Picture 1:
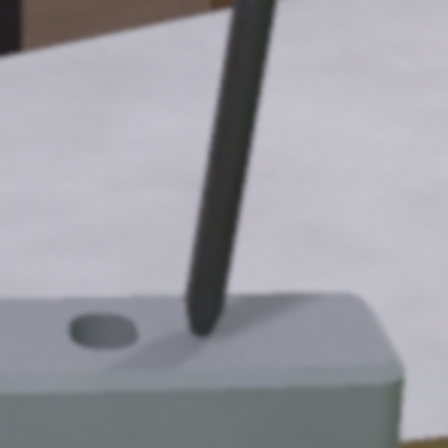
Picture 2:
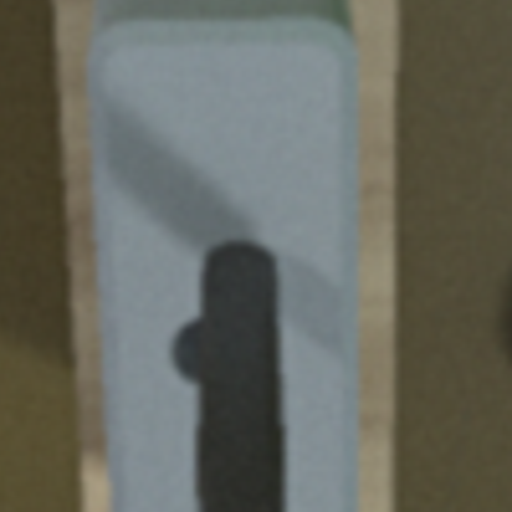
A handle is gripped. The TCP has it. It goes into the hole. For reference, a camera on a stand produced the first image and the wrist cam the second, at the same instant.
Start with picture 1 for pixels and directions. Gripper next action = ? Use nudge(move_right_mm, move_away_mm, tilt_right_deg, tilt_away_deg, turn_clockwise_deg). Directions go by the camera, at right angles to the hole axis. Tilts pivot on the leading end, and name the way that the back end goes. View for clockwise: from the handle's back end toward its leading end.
nudge(-13.2, 0.1, -7, -1, 0)
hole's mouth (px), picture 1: (103, 331)
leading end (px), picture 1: (199, 329)
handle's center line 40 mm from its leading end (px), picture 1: (247, 48)
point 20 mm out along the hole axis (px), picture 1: (105, 194)
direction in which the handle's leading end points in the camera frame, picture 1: [-0.13, 0.89, 0.44]
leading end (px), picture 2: (239, 253)
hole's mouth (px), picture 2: (226, 351)
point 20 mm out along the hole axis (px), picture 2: (225, 446)
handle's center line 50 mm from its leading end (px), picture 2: (240, 449)
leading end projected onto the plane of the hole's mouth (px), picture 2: (239, 250)
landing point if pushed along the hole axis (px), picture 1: (199, 334)
